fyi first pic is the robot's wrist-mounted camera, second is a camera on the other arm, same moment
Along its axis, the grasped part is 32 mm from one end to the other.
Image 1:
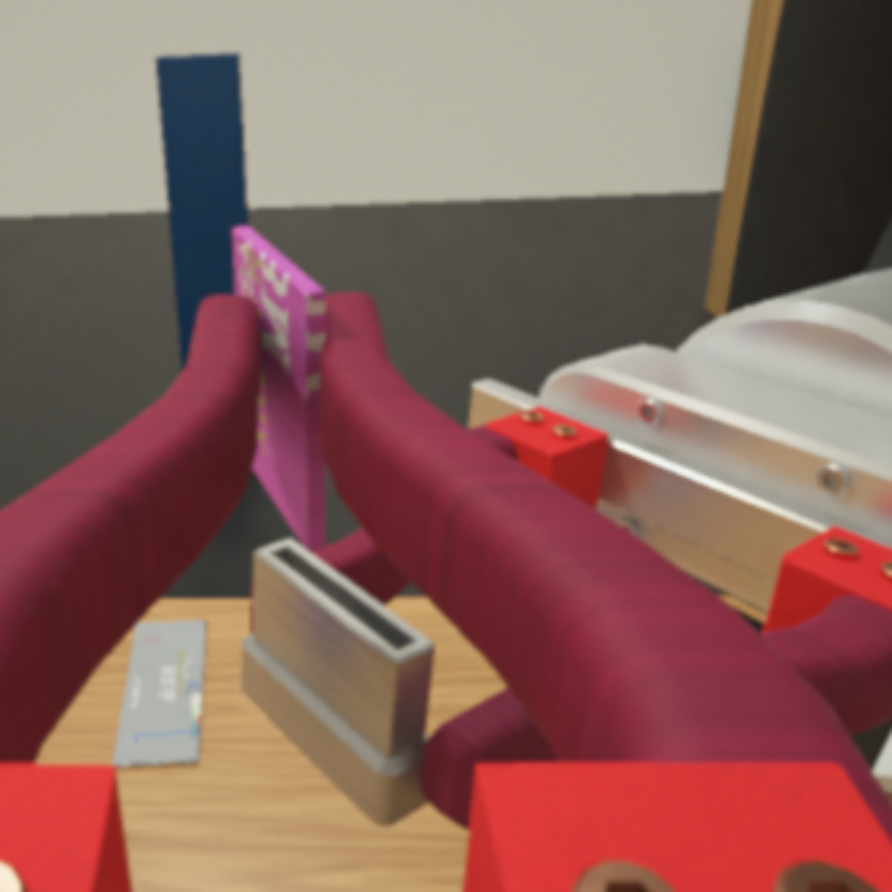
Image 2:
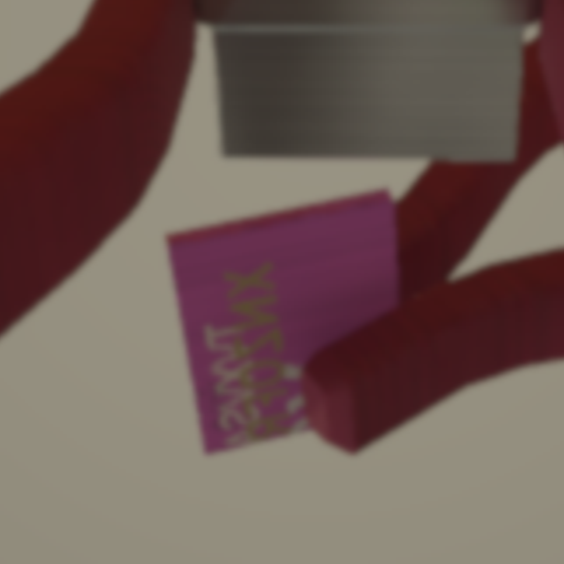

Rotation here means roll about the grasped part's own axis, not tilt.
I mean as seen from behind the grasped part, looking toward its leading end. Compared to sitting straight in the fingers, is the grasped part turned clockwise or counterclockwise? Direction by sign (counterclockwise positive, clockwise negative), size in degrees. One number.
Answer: 20.4
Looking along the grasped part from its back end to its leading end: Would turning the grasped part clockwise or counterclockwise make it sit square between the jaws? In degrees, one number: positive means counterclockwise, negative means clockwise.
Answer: -20.4
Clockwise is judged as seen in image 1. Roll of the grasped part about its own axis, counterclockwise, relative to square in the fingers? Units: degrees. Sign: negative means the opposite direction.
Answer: 20.4
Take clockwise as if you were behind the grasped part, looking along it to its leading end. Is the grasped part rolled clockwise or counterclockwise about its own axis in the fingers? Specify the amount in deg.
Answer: counterclockwise, 20.4 degrees
